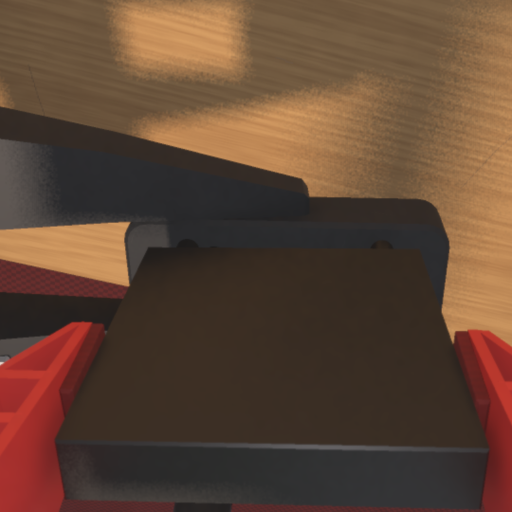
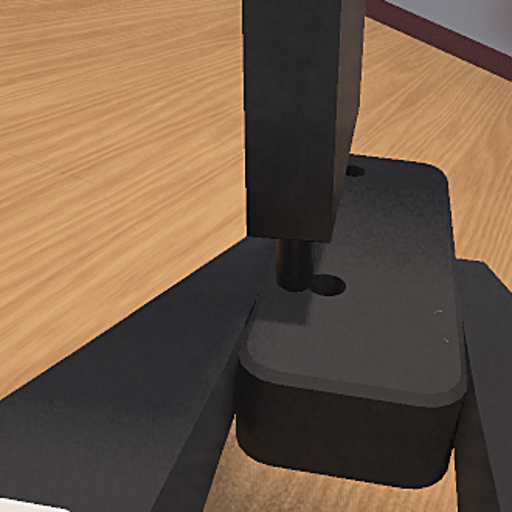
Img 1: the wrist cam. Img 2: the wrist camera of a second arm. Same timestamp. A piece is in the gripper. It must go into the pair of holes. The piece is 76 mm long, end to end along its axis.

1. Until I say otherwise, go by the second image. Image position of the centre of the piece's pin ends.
[314, 215]
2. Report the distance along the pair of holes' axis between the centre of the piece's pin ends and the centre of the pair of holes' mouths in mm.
2.9 mm
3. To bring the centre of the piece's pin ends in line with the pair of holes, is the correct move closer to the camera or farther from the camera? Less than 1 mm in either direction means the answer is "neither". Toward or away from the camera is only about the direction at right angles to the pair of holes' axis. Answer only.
Farther
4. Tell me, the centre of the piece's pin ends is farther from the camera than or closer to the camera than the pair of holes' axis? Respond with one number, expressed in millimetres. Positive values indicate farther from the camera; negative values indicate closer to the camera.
-5.7
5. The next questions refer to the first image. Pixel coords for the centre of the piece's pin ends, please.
[284, 248]
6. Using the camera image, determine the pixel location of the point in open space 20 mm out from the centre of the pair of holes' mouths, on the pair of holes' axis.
[307, 303]
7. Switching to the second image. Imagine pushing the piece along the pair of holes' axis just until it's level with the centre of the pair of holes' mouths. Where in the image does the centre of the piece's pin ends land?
[312, 229]
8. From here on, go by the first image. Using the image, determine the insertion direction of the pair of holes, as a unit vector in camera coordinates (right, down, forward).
[0.06, -0.45, 0.89]
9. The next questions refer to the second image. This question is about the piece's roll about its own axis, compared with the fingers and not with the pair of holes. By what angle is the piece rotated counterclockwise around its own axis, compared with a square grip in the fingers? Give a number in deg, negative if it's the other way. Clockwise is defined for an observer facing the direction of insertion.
0
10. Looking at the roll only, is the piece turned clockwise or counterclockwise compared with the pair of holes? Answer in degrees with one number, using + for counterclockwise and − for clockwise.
1
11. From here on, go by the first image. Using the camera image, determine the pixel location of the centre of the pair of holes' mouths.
[308, 259]
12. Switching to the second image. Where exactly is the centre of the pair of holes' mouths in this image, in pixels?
[341, 218]
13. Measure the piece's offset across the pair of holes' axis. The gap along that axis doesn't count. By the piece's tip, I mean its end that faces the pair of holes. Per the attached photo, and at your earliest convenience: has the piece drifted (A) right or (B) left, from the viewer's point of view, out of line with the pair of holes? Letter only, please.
B
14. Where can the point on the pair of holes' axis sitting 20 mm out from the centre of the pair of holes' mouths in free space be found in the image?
[352, 117]
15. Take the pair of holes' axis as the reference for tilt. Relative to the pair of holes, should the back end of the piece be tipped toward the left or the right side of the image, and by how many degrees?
Toward the right side, 3 degrees
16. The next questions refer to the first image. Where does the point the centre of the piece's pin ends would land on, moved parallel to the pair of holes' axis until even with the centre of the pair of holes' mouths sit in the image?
[284, 243]
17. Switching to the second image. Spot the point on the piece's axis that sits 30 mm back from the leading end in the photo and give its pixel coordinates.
[319, 46]
